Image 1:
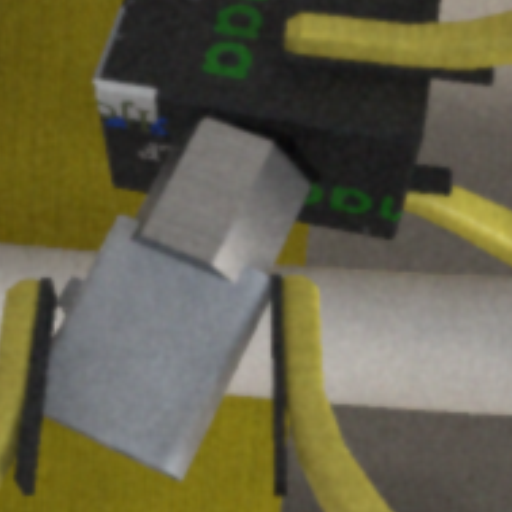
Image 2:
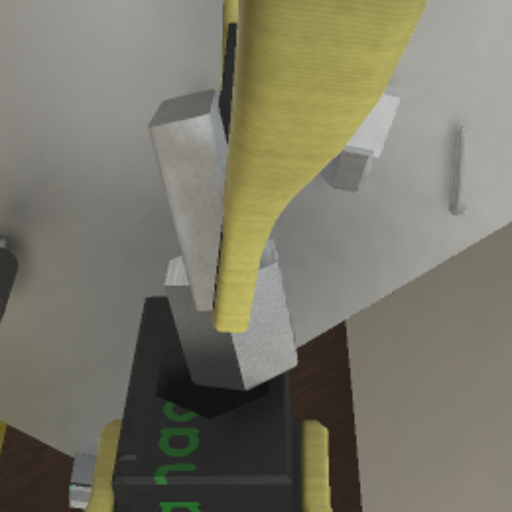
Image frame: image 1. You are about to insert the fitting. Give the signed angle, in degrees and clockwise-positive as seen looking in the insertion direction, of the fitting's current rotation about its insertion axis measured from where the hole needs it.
-3.5°

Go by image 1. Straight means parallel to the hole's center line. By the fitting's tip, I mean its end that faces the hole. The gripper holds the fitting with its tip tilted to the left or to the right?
The tip is tilted to the right.

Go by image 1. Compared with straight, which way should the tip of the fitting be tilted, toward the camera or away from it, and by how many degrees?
Away from the camera, 11.5°

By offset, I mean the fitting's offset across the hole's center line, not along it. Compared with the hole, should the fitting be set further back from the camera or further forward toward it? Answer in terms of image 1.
Further back
